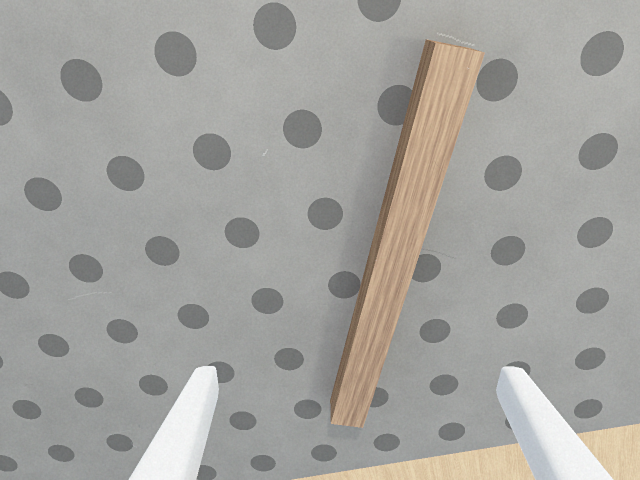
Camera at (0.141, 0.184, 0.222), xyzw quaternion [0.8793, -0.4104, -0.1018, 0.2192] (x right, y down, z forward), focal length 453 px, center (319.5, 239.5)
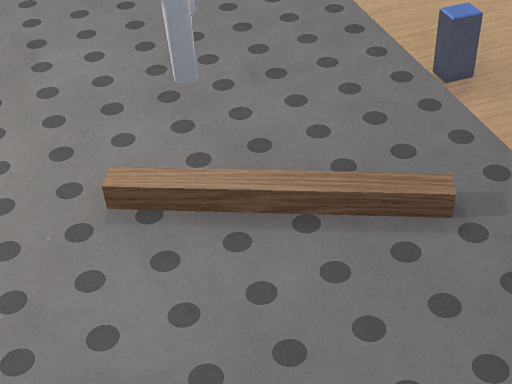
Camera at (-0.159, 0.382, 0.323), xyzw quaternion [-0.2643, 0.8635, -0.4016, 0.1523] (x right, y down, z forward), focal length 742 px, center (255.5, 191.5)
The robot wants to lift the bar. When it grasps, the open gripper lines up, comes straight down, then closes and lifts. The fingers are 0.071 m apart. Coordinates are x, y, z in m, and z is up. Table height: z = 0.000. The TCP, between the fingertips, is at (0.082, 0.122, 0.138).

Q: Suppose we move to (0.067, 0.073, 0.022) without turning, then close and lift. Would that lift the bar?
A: No

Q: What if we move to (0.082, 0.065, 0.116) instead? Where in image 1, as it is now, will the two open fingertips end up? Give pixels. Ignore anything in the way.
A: (372, 411) and (585, 411)

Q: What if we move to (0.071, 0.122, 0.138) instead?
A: (194, 402) and (466, 403)

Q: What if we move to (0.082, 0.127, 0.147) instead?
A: (191, 396) and (497, 397)

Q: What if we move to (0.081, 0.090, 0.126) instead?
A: (315, 402) and (552, 403)

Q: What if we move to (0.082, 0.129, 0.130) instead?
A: (200, 343) and (470, 343)

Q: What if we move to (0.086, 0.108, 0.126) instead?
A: (274, 362) and (526, 362)
